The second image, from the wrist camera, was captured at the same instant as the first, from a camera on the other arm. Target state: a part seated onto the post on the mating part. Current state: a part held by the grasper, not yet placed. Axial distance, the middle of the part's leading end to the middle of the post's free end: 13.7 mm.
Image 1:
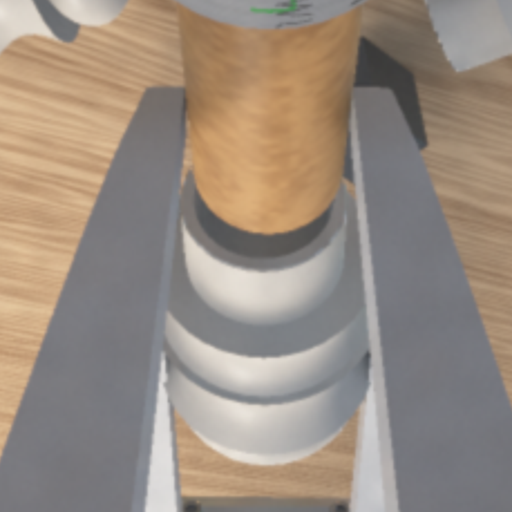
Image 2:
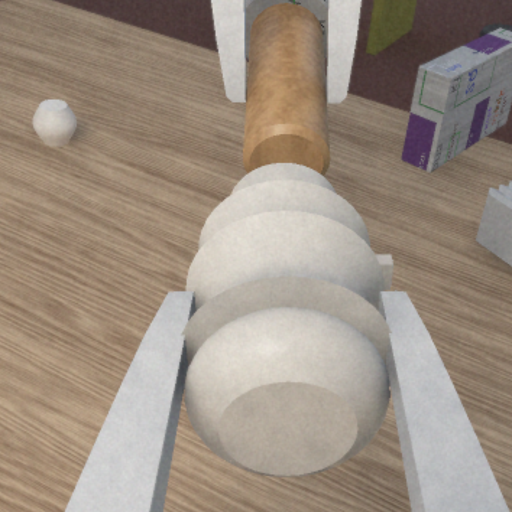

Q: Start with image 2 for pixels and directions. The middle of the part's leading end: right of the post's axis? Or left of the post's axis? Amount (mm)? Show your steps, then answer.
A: Leading end at (283, 210), post at (286, 163)
Gap along the axis ≈ 13.7 mm
Pushed straight on, it lands at (283, 170)
Its miss has a component of 2.7 px left
Scale that way ≈ 4.36 px/mm
Offset = 2.7 / 4.36 = 0.6 mm
Final answer: left, 0.6 mm

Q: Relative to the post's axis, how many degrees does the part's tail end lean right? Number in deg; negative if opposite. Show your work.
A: Leading end at (283, 210)
50 mm back along its center line: (287, 373)
If it were straight, that would be at (282, 401)
The difference has a component of 4.0 px right
At about 5.8 px/mm, that's 4.0 / 5.8 = 0.7 mm
Its tail end leans asin(0.7 / 50) = 1° that way, so its leading end points left
Final answer: 1

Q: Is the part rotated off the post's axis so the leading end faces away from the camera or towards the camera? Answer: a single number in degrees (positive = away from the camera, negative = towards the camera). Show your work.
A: Leading end at (283, 210)
50 mm back along its center line: (287, 373)
If it were straight, that would be at (282, 401)
The difference has a component of 25.7 px towards the camera
At about 3.4 px/mm, that's 25.7 / 3.4 = 7.6 mm
Its tail end leans asin(7.6 / 50) = 9° that way, so its leading end points away from the camera
Final answer: 9

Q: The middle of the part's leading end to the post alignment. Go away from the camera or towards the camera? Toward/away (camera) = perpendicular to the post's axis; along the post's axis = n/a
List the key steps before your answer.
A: Image 2: leading end at (283, 210), post at (286, 163)
Image 1: leading end at (263, 197), post at (268, 168)
Let g be the gap along the axis, d the offset away from image 2's camera, and s the offset to the right in image 2
s ≈ -0.6 mm
In image 2 it looks 10.2 mm out along the axis: 0.63 g + 0.78 d = 10.2
In image 1 it looks 4.1 mm out along the axis: 0.43 g - 0.9 d = 4.1
Solving: g = 13.7 mm, d = 2.0 mm
Final answer: towards
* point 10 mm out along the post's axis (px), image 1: (268, 199)
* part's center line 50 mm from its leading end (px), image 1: (267, 355)
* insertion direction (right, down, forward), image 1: [0.02, -0.54, -0.84]
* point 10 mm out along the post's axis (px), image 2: (286, 192)
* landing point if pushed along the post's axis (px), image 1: (263, 155)
